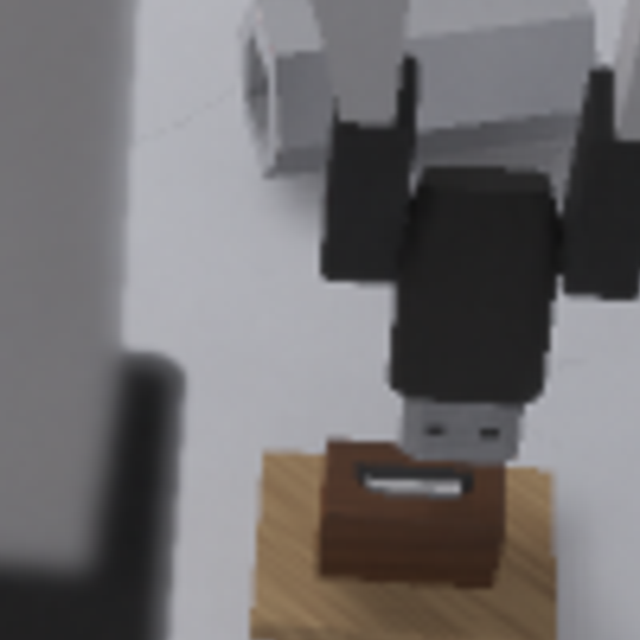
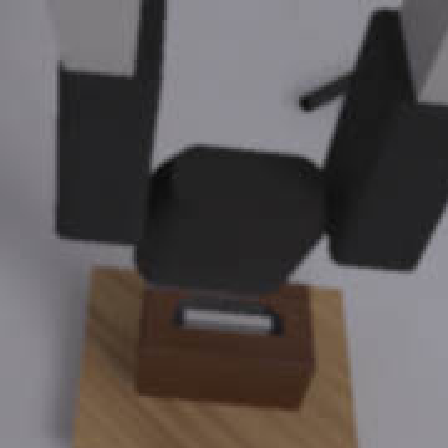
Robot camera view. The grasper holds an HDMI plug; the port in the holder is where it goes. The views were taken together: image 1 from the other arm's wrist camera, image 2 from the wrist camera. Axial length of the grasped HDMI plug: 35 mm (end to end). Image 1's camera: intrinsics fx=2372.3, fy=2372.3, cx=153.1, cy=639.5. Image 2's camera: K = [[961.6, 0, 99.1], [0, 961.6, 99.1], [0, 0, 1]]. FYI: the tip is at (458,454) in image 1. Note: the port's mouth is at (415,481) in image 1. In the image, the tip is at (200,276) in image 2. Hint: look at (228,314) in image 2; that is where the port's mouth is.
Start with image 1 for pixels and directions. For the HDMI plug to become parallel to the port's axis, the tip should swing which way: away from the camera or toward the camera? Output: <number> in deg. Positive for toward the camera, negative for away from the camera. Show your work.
Tip at (458,454)
30 mm back along its center line: (481,221)
If it were straight, that would be at (489,273)
The difference has a component of 61.8 px away from the camera
At about 6.38 px/mm, that's 61.8 / 6.38 = 9.7 mm
Its upper end leans asin(9.7 / 30) = 19° that way, so its tip points toward the camera
So: -19
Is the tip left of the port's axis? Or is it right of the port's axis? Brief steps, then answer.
Tip at (458,454), port at (415,481)
Gap along the axis ≈ 6.6 mm
Pushed straight in, it lands at (452,489)
Its miss has a component of 38.2 px right
Scale that way ≈ 8.29 px/mm
Offset = 38.2 / 8.29 = 4.6 mm
So: Right
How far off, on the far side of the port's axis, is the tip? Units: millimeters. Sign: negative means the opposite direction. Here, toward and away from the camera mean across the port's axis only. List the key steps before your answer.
Image 1: tip at (458,454), port at (415,481)
Image 2: tip at (200,276), port at (228,314)
Let g be the gap along the axis, d the offset away from image 1's camera, and s the offset to the right in image 1
s ≈ 4.6 mm
In image 1 it looks 3.9 mm out along the axis: 0.65 g + 0.76 d - 0.01 s = 3.9
In image 2 it looks 3.5 mm out along the axis: 0.54 g - 0.84 d - 0.1 s = 3.5
Solving: g = 6.6 mm, d = -0.5 mm
So: -0.5
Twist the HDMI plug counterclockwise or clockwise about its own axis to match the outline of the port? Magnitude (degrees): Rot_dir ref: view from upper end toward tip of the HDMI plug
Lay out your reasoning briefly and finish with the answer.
Across its tip, its midline runs from (399,451) to (517,457)
Matched to the port, that would run from (399,451) to (517,457)
So it's rolled about 0°
So: 0°
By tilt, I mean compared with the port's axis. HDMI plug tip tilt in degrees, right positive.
3
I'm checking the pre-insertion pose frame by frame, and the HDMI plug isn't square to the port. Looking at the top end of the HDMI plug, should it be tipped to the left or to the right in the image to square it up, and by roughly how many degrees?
To the right, about 3°
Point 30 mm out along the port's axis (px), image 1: (441,307)
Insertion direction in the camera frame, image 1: [-0.01, 0.59, 0.81]
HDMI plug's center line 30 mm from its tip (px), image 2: (239,199)
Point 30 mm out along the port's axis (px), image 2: (267,166)
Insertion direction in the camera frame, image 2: [-0.04, 0.69, 0.72]
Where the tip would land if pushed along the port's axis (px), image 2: (194,305)
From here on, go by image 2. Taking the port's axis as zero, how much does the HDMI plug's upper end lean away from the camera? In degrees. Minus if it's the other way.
-19
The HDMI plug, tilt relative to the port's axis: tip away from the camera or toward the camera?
Away
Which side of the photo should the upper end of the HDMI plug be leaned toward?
The left.
